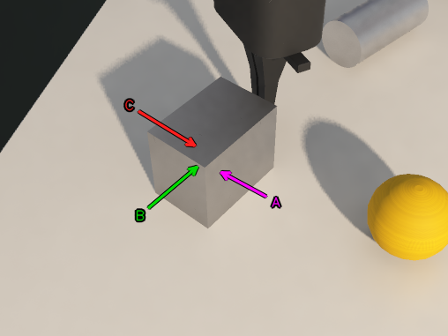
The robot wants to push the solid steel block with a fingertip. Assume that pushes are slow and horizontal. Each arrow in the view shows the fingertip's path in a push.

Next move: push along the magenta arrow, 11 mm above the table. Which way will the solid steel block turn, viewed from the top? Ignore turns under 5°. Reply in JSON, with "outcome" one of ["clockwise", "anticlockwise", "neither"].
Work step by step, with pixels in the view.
The push goes from (265, 196) to (221, 172).
In the view, it goes mostly left.
The center of mass is at (214, 150). Projected to the push's height, it's at (215, 168).
The push's line passes through the center of mass.
Pushing left, through the center of mass, slides it with almost no turn.
Answer: {"outcome": "neither"}
